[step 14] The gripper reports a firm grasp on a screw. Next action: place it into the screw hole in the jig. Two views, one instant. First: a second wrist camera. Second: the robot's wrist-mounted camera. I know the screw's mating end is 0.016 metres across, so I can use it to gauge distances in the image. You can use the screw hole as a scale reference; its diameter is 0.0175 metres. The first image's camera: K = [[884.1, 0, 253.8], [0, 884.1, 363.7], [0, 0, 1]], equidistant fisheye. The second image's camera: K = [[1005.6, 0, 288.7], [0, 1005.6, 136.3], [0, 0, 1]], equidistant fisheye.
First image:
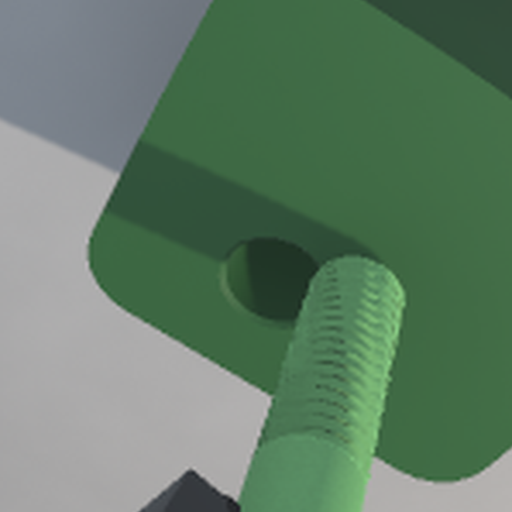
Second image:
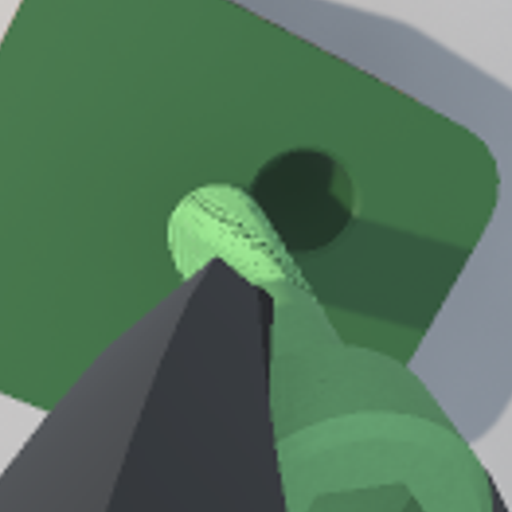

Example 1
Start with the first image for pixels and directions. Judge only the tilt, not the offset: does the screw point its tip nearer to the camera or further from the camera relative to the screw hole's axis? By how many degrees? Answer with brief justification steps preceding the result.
If it were straight, the screw would be seen about 37° from end-on
It's seen about 37° from end-on
Its back end leans 37 - 37 = 0°
Answer: 0°
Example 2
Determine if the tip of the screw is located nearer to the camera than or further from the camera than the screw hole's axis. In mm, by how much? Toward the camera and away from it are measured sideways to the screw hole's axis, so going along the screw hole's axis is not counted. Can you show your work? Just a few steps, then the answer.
The first image: tip at [357, 293], screw hole at [273, 284]
The second image: tip at [216, 230], screw hole at [304, 203]
Let g be the gap along the axis, d the offset away from the first image's camera, and s the offset to the right in the first image
s ≈ 13.9 mm
In the first image it looks -4.0 mm out along the axis: 0.62 g + 0.78 d - 0.06 s = -4.0
In the second image it looks -5.6 mm out along the axis: 0.37 g - 0.58 d - 0.73 s = -5.6
Solving: g = 2.6 mm, d = -6.2 mm
Answer: 6.2 mm nearer
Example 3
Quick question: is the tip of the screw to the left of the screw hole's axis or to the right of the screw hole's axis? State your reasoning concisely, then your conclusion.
Tip at [357, 293], screw hole at [273, 284]
Gap along the axis ≈ 2.6 mm
Pushed straight in, it lands at [359, 284]
Its miss has a component of 82.0 px to the right
Scale that way ≈ 5.9 px/mm
Offset = 82.0 / 5.9 = 13.9 mm
Answer: Right
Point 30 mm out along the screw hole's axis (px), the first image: [223, 401]
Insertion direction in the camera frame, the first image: [0.26, -0.64, 0.73]
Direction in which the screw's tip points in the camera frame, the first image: [0.24, -0.64, 0.73]
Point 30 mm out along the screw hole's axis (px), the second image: [356, 266]
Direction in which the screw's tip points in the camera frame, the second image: [-0.20, -0.23, 0.95]
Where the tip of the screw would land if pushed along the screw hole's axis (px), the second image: [214, 225]
